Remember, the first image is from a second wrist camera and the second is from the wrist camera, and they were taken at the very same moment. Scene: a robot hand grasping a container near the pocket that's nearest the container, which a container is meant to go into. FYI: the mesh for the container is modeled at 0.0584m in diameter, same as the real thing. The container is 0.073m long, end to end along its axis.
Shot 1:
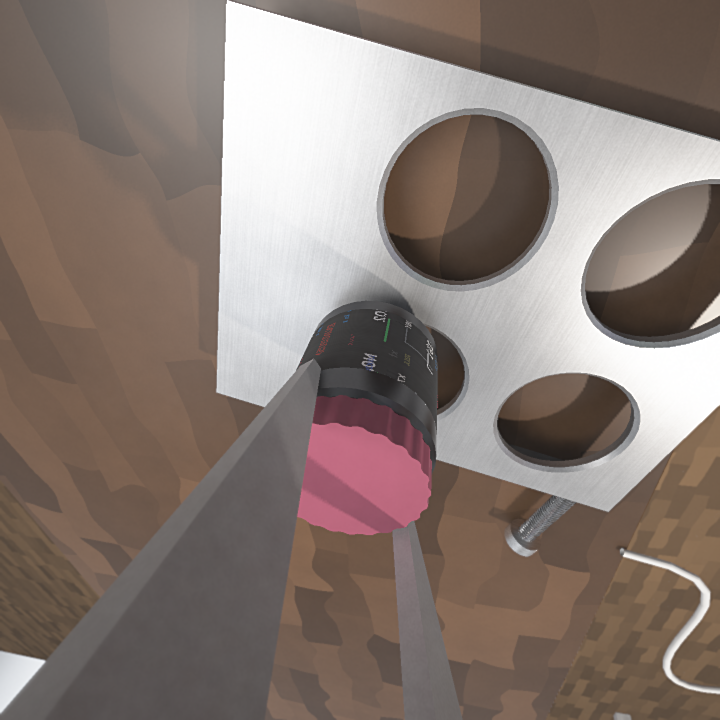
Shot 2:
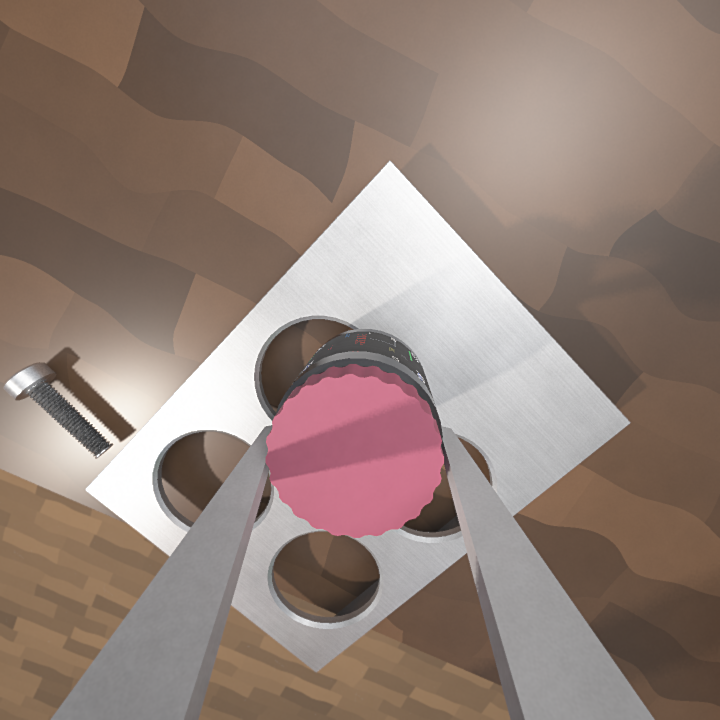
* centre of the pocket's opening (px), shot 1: [400, 377]
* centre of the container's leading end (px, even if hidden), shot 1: [373, 355]
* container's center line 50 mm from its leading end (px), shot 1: [355, 433]
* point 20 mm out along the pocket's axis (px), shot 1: [396, 403]
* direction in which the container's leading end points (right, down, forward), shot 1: [0.16, -0.58, 0.80]
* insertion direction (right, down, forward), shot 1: [0.18, -0.56, 0.81]
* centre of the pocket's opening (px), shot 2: [319, 381]
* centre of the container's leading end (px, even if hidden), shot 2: [365, 387]
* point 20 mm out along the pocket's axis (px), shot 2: [314, 393]
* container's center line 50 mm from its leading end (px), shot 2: [358, 430]
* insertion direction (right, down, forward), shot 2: [0.03, -0.24, 0.97]
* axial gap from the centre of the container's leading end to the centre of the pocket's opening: 11.2 mm
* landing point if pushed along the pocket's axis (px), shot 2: [365, 381]
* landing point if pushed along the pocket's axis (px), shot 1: [377, 342]
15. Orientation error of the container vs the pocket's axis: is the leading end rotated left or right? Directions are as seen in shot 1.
left
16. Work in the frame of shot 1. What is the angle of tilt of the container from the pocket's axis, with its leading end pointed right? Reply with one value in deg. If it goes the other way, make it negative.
-1.6
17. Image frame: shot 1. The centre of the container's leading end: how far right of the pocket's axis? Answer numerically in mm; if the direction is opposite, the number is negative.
-15.1
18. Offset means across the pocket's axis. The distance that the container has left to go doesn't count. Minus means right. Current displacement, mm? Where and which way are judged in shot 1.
15.1 mm
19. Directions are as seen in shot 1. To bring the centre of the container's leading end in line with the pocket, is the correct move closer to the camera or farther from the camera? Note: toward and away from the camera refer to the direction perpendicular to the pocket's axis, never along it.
farther
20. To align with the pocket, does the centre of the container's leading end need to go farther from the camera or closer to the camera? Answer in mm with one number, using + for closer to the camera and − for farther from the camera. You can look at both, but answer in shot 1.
-17.7
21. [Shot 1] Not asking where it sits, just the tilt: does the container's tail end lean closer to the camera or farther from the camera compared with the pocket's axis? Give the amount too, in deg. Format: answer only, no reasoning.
farther, 1.4 degrees
